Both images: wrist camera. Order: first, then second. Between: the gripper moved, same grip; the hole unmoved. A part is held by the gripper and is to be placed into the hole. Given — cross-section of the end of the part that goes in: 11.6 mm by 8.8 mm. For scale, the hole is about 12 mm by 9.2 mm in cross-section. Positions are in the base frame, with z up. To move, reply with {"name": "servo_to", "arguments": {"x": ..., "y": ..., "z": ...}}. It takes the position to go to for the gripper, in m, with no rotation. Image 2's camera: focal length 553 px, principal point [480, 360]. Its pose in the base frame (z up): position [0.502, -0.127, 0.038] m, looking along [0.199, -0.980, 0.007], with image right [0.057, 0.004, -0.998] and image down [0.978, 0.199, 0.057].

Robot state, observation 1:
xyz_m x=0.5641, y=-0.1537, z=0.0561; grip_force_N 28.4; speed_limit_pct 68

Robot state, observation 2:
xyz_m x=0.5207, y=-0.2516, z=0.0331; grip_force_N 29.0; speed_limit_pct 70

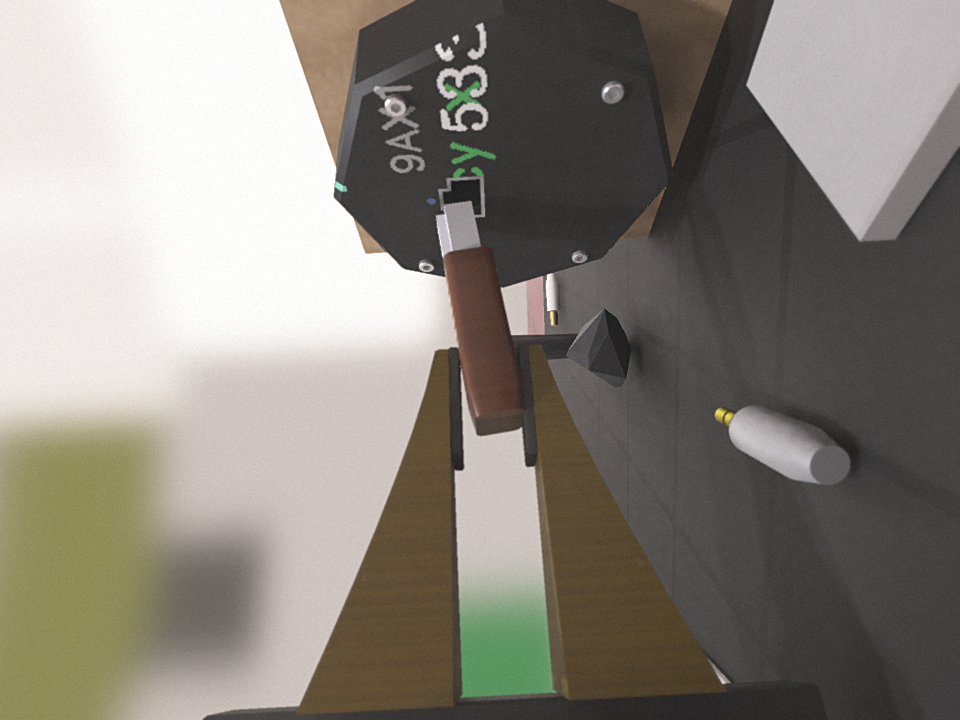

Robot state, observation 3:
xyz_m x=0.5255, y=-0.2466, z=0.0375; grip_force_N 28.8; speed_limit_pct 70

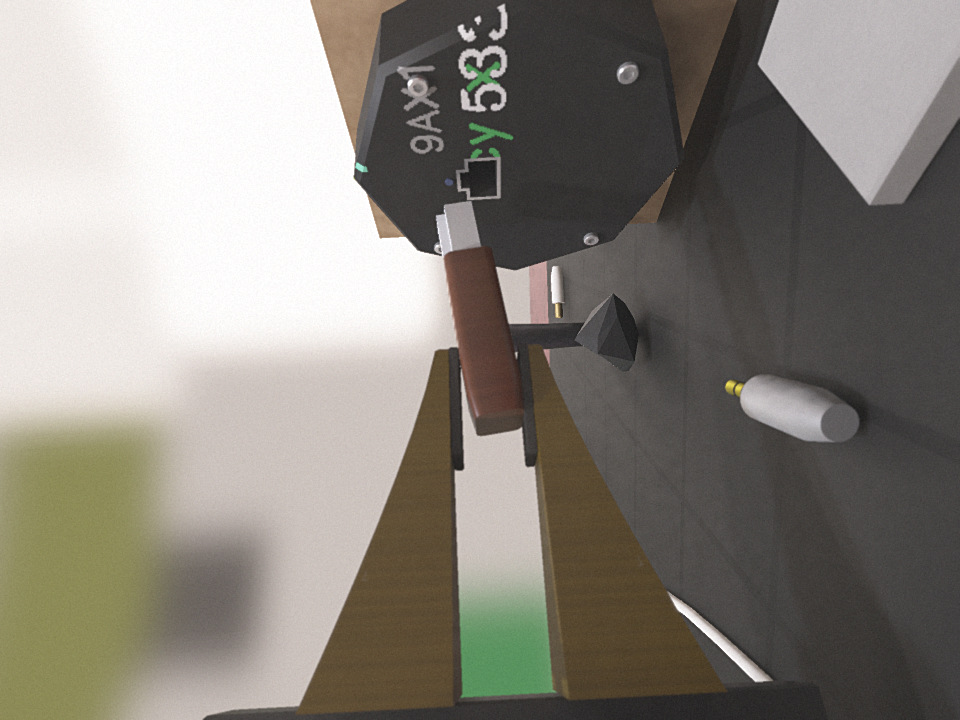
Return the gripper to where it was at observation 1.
{"name": "servo_to", "arguments": {"x": 0.5641, "y": -0.1537, "z": 0.0561}}
